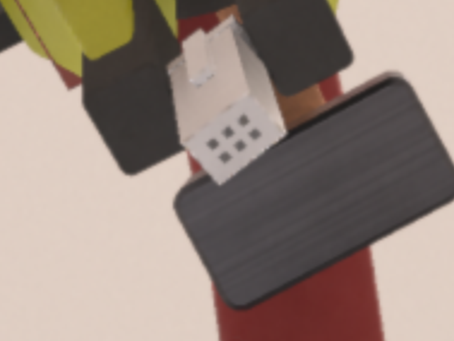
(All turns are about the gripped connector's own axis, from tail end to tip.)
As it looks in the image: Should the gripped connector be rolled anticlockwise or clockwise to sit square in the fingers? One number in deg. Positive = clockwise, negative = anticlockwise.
+12
